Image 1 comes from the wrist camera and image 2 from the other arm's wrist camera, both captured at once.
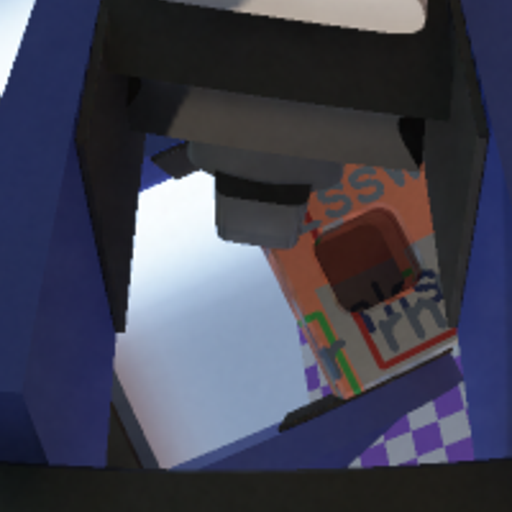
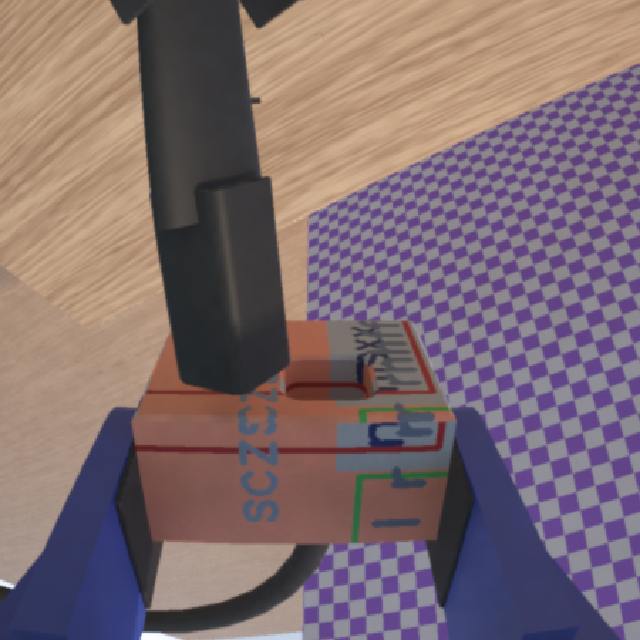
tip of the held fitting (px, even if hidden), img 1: (261, 207)
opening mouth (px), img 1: (368, 259)
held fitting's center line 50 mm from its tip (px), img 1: (278, 48)
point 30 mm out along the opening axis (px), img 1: (398, 232)
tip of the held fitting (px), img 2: (235, 372)
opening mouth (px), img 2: (328, 375)
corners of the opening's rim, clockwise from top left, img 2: (285, 356), (366, 356), (376, 397), (284, 397)
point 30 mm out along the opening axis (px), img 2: (334, 143)
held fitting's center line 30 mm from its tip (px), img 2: (200, 101)
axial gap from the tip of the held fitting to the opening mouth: 6 mm
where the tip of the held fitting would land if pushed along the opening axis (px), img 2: (237, 414)
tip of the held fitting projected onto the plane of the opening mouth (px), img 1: (260, 213)
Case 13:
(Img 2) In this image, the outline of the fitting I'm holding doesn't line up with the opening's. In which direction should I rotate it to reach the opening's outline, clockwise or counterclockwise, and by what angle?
Counterclockwise, 33°.
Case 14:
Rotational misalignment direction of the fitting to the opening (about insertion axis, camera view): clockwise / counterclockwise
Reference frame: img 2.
clockwise
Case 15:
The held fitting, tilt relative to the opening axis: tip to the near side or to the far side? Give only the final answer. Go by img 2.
near side
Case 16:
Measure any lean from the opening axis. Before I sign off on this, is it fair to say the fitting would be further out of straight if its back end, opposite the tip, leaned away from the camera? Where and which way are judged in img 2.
Yes
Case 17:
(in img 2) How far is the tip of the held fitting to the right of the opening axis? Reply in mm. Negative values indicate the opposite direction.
-11
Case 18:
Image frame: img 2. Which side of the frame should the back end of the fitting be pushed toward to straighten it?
Right
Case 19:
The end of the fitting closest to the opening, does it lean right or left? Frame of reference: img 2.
It leans right.
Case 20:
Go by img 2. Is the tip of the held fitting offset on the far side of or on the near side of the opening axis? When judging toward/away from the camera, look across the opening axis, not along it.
near side
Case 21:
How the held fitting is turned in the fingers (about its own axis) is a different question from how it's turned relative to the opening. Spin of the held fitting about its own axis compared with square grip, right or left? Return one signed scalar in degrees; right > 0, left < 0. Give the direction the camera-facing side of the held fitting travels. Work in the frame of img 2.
-9
